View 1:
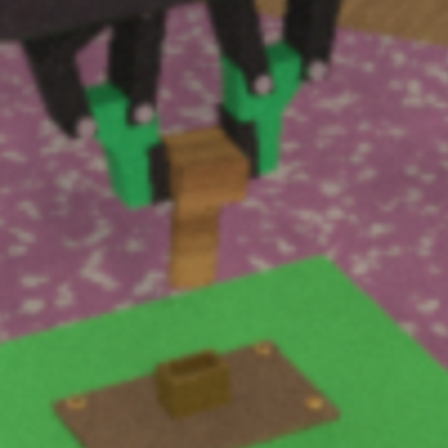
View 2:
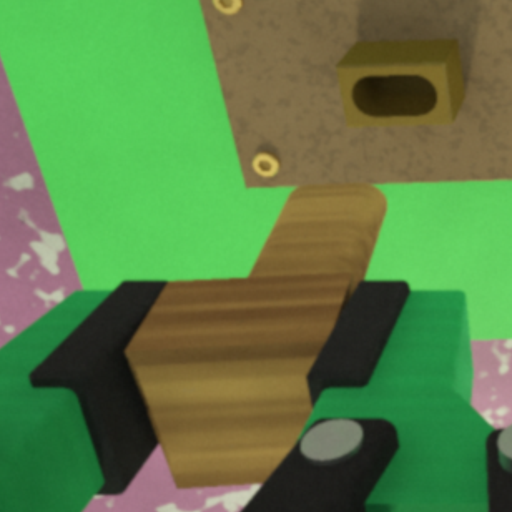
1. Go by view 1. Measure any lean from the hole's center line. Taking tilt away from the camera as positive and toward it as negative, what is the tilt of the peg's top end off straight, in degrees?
-2°

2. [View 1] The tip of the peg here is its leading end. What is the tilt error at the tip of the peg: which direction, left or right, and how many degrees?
Left, 5°

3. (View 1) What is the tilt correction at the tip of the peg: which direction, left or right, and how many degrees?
Right, 5°

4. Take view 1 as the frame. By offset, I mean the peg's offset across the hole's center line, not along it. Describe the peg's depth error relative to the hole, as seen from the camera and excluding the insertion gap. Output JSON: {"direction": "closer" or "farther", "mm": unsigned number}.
{"direction": "closer", "mm": 4}
